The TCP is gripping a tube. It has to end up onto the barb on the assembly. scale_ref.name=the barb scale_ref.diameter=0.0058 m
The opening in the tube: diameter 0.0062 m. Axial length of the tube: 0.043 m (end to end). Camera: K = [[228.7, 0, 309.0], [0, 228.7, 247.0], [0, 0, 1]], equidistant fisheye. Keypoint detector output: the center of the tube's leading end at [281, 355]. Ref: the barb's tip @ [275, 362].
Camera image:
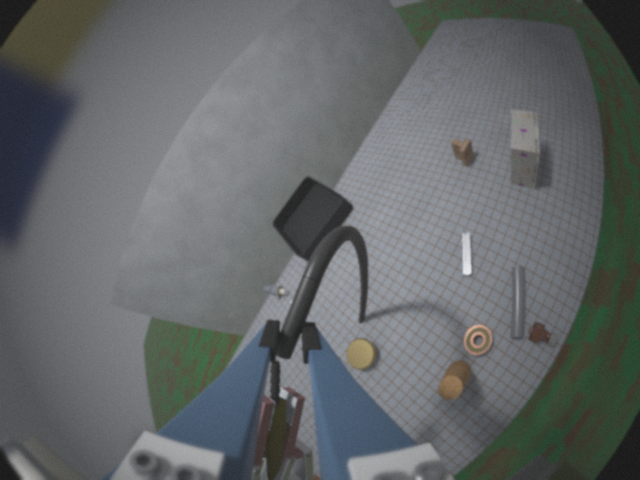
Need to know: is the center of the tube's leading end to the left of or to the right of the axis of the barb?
right
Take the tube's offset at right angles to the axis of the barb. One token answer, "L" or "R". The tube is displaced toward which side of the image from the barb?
R
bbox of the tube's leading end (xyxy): [272, 350, 290, 359]
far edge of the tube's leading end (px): [281, 352]
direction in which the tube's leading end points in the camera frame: [-0.36, 0.92, -0.16]
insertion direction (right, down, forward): [-0.06, 1.00, -0.07]
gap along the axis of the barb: 4.3 mm
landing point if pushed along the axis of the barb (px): [281, 362]
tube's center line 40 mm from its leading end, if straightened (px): [284, 279]
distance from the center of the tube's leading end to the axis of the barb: 3.0 mm
